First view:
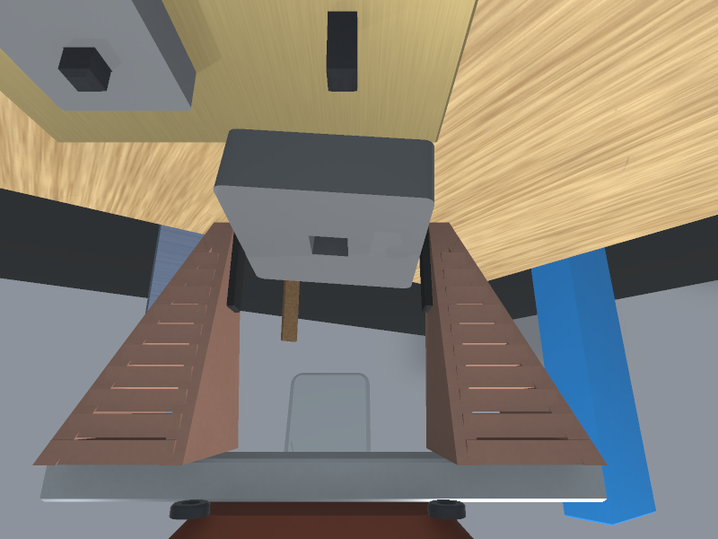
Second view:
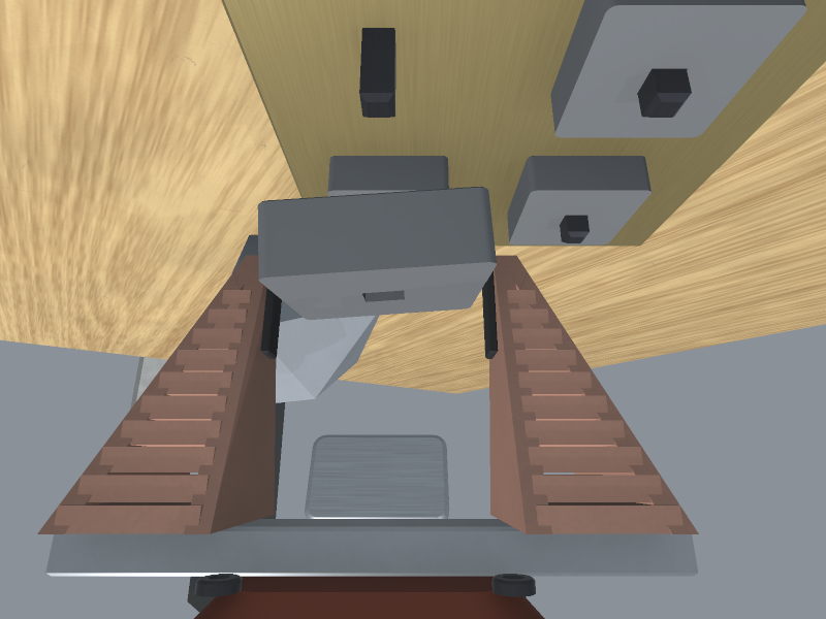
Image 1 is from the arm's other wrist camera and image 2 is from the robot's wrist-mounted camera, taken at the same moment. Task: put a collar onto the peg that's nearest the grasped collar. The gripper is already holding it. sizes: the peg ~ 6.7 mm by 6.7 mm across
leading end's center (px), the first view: [335, 195]
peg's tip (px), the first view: [342, 84]
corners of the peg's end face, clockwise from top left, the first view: [331, 77], [351, 77], [352, 91], [332, 91]
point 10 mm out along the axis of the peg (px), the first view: [341, 122]
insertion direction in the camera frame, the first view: [0.00, -0.95, 0.32]
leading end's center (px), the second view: [380, 233]
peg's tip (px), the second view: [377, 109]
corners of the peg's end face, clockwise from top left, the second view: [365, 102], [388, 102], [389, 117], [367, 117]
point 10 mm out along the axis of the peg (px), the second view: [376, 152]
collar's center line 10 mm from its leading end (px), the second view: [383, 286]
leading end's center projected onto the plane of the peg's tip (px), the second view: [383, 109]
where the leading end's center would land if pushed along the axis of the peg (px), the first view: [337, 84]
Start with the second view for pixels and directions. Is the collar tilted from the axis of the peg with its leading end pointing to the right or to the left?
left
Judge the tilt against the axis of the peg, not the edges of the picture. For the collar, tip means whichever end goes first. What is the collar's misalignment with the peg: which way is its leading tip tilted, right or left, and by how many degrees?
Left, 4.7 degrees
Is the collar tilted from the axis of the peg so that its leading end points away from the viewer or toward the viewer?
toward
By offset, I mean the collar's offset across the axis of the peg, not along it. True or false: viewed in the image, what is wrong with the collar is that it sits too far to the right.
True
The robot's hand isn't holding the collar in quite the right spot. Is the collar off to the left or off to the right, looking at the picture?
It's off to the right.
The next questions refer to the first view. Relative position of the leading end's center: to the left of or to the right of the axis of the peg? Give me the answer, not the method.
left
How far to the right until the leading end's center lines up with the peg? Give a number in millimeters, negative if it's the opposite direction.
1.1
